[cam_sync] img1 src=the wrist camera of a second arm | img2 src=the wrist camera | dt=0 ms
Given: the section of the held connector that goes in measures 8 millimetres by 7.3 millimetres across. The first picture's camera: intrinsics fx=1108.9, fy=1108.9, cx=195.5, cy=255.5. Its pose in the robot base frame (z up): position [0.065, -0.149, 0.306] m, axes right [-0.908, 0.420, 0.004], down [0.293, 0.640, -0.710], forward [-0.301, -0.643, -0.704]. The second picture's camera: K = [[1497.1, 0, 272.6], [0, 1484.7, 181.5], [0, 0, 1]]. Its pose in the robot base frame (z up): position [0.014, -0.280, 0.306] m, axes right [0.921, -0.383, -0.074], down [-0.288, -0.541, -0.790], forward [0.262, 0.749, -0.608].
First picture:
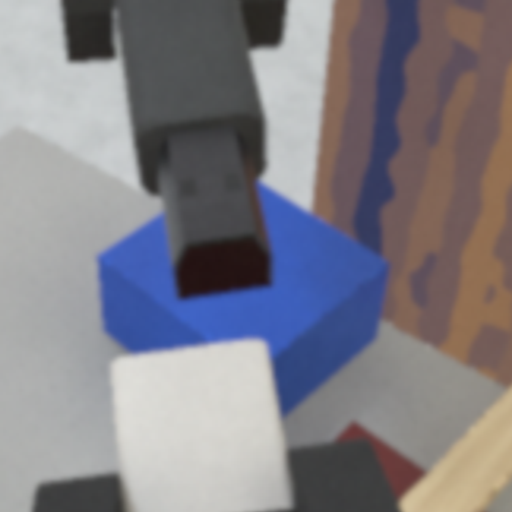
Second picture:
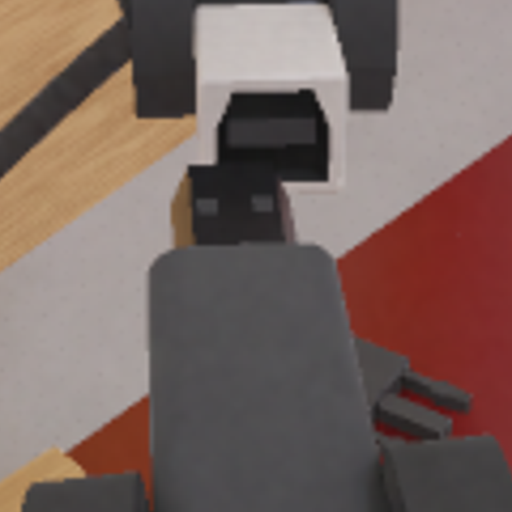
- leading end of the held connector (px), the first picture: (223,269)
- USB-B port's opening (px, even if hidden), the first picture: (192,382)
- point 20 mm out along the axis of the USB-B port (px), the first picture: (165,179)
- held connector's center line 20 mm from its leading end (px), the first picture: (190,92)
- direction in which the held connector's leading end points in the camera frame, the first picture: [0.13, 0.78, -0.61]
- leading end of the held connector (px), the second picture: (230,208)
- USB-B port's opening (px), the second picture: (273,137)
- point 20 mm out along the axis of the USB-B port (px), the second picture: (295,288)
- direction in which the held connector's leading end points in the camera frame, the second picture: [-0.08, -0.50, 0.86]
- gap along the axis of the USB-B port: 9.9 mm
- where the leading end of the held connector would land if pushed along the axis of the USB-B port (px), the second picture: (224,139)
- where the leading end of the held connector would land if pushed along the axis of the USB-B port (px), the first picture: (241,376)
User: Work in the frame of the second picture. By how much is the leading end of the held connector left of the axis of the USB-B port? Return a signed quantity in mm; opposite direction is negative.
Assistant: +3.6
